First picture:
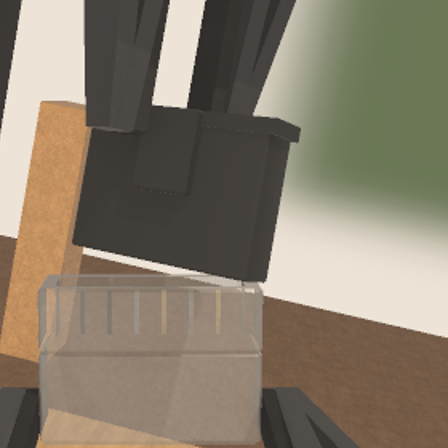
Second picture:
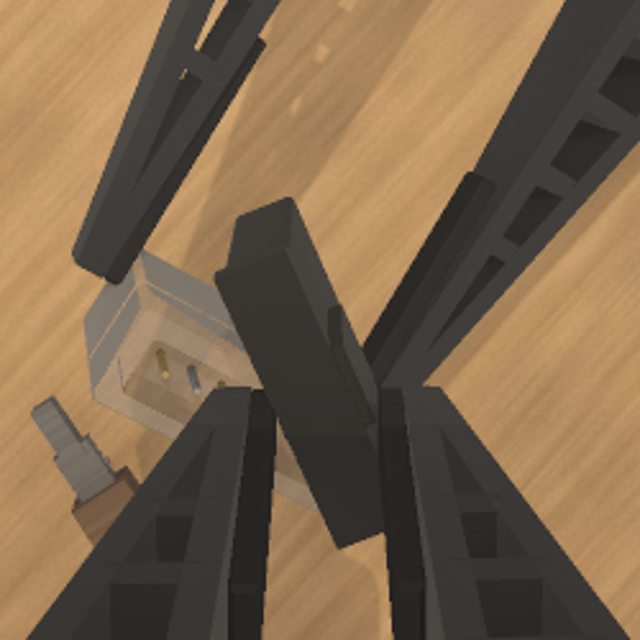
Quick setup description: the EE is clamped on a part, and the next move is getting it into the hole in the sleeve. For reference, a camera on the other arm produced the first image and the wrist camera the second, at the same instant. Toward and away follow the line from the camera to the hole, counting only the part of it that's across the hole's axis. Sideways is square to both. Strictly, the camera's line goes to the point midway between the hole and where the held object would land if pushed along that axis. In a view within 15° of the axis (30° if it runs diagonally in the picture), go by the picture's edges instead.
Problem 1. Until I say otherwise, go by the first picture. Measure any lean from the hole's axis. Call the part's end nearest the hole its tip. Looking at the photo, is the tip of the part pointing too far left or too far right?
It's pointing too far left.
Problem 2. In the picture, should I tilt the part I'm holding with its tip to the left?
No
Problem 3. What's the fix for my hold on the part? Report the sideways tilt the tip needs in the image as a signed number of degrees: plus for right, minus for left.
10°
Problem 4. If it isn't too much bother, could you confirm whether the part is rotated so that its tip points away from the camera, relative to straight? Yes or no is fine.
No
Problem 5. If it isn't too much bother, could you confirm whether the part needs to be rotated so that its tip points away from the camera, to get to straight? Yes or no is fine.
Yes
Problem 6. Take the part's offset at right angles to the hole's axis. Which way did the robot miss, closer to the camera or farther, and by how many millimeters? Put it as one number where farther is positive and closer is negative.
-15.0 mm
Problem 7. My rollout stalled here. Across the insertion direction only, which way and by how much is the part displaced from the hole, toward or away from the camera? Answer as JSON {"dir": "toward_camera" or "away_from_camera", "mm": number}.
{"dir": "toward_camera", "mm": 15.0}
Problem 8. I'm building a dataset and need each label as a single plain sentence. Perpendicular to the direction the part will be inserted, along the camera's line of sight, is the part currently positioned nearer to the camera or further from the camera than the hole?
It is positioned nearer to the camera.
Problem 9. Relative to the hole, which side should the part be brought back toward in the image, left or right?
Left
